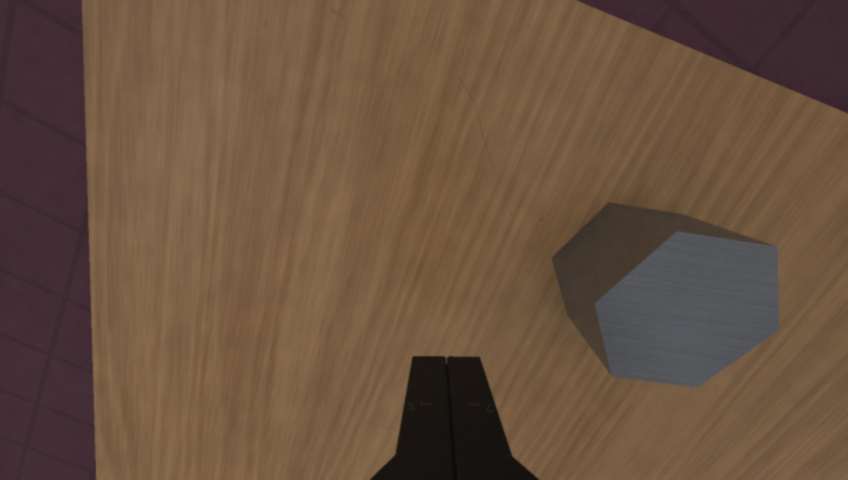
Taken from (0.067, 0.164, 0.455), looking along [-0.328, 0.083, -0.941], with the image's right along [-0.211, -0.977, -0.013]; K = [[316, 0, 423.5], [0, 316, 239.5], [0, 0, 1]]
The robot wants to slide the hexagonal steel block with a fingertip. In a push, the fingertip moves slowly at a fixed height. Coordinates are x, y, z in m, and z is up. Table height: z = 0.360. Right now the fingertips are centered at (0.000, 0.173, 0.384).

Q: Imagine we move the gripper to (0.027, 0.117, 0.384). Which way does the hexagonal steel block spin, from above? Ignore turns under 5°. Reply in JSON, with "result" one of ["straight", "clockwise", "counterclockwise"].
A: {"result": "clockwise"}

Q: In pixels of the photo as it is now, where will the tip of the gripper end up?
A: (654, 251)

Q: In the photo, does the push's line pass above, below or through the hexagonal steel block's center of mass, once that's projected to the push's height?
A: Above it
